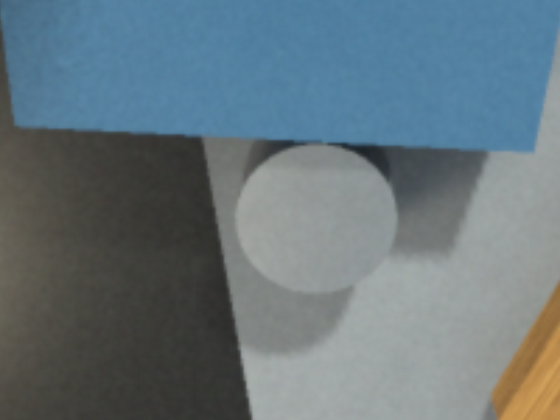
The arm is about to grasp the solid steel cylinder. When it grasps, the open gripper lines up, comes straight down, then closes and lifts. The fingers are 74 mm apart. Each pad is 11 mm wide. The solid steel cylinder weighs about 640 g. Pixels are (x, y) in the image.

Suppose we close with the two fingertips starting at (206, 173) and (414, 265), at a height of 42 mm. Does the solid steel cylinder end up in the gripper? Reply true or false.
false
